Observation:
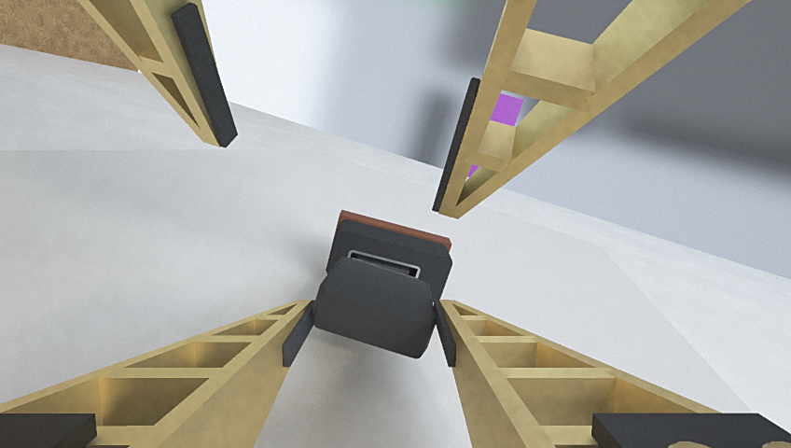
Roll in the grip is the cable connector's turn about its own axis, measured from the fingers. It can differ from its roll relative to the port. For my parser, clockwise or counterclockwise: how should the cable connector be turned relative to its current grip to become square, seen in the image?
counterclockwise

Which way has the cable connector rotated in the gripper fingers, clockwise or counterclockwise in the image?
Clockwise

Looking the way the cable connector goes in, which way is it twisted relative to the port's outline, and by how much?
Clockwise, 2°

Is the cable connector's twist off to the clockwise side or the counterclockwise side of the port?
clockwise

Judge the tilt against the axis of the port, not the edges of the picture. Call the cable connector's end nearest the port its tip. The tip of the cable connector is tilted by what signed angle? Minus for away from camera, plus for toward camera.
-9°

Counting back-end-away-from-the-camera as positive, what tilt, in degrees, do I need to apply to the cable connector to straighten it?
9 degrees

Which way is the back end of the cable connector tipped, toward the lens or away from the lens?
Toward the lens

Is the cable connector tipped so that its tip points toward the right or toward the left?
Its tip points toward the right.

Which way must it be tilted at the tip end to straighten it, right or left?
left

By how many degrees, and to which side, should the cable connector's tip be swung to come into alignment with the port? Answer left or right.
3 degrees, left
